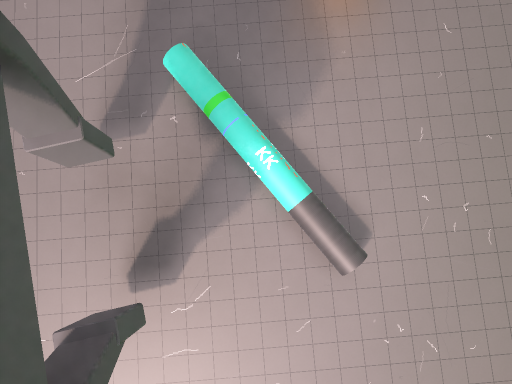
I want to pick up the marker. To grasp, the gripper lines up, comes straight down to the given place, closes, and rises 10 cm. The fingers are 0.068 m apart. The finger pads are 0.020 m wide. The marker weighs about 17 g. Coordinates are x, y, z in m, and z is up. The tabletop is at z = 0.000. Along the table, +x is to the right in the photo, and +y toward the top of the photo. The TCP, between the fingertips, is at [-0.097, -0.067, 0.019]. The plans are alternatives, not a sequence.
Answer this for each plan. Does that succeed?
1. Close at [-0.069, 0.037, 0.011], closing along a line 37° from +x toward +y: No.
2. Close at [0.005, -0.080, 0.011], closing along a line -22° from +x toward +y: No.
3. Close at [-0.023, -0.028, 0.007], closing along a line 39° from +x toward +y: Yes.
